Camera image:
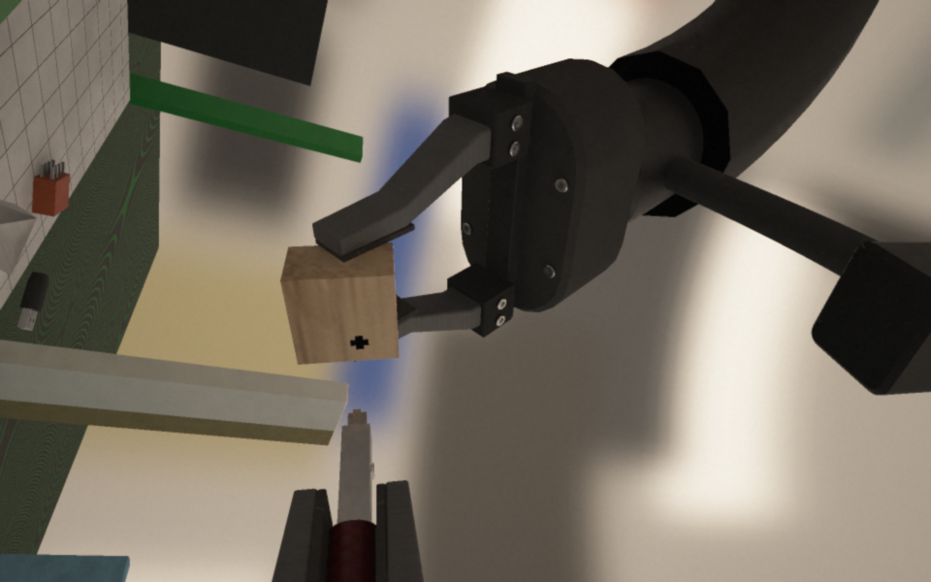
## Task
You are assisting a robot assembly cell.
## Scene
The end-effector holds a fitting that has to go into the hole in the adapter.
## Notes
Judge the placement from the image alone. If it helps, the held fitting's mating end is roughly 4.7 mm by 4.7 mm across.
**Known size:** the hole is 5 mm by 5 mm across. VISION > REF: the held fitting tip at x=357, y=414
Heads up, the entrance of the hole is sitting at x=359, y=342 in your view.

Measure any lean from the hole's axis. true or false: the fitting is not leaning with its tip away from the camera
true
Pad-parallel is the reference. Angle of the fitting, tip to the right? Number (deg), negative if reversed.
0
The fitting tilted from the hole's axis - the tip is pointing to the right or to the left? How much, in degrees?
Left, 1°
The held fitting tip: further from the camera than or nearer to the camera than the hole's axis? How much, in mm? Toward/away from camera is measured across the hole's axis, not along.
Further, 9 mm
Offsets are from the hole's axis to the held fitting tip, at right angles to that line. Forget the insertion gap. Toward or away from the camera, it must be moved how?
Toward the camera
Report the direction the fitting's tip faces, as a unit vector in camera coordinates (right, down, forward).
[-0.12, -0.65, 0.75]
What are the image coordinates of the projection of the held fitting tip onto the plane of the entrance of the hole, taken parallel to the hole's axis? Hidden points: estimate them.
x=359, y=365
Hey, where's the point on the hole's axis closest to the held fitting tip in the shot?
x=357, y=391
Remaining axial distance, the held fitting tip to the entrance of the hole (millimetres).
18 mm
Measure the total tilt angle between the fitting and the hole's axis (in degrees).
4°
